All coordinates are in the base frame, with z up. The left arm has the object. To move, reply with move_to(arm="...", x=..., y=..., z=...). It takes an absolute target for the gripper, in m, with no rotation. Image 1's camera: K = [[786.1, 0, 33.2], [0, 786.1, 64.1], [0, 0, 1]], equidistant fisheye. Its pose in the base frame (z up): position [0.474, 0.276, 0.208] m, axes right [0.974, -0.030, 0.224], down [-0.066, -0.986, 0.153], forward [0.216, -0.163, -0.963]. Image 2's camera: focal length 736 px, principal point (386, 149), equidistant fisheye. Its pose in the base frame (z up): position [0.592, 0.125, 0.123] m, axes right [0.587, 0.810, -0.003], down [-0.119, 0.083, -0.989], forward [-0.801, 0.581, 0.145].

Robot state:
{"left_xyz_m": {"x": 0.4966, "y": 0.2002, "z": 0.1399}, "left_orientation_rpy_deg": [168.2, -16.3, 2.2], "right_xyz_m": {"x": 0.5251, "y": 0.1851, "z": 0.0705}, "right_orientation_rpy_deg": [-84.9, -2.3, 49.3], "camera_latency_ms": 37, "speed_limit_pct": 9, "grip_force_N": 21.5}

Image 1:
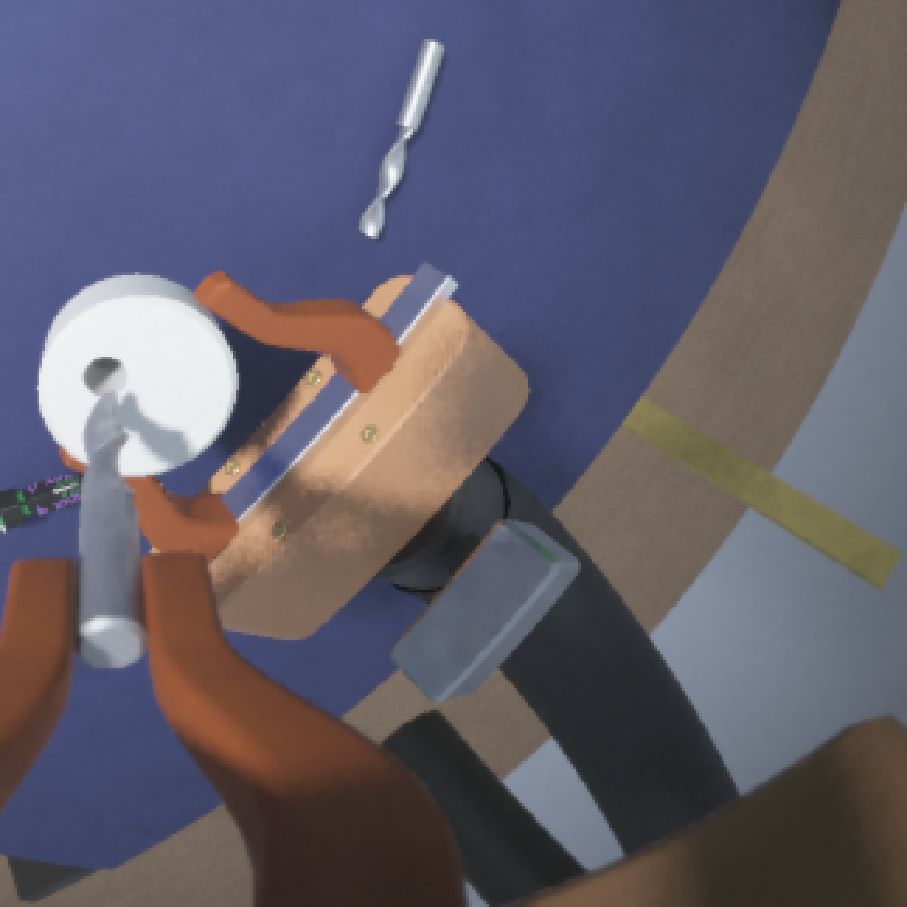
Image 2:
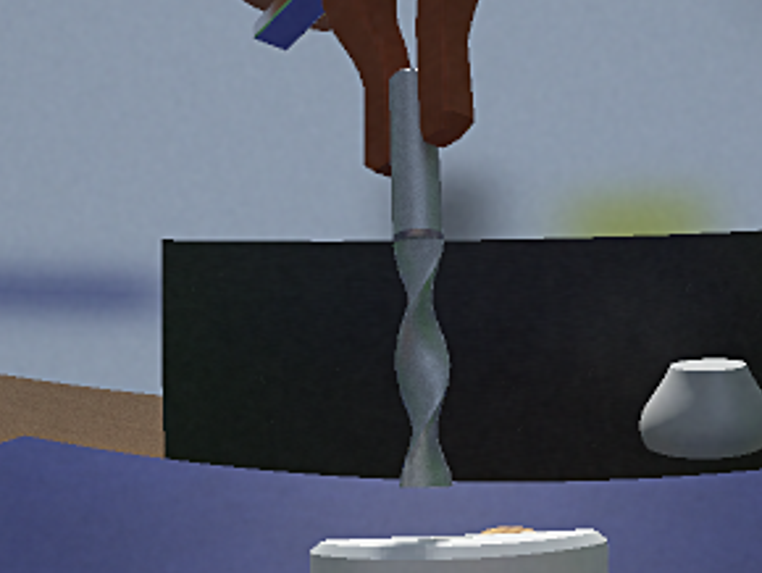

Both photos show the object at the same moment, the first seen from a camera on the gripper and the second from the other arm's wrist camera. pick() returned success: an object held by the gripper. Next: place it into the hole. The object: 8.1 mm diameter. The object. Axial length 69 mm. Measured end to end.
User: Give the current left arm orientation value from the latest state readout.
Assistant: [168.2, -16.3, 2.2]
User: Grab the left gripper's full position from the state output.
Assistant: {"x": 0.4966, "y": 0.2002, "z": 0.1399}
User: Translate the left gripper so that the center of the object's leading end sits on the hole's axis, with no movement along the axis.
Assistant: move_to(arm="left", x=0.4969, y=0.2038, z=0.1392)
